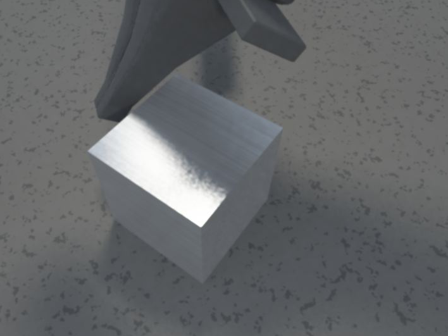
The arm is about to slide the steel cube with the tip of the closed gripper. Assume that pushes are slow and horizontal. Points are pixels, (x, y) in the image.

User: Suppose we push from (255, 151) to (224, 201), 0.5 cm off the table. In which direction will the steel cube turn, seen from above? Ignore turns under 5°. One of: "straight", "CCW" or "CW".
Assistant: CW
